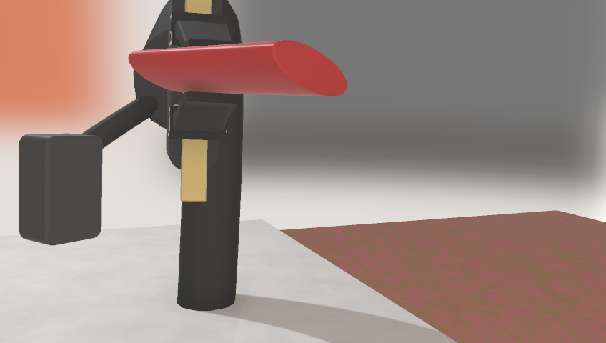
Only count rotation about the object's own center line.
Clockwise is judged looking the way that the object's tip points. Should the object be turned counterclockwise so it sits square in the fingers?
No
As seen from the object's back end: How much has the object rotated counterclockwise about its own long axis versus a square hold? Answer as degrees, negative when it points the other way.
17
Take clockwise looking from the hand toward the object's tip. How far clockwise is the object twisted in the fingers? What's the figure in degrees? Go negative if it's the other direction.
-17
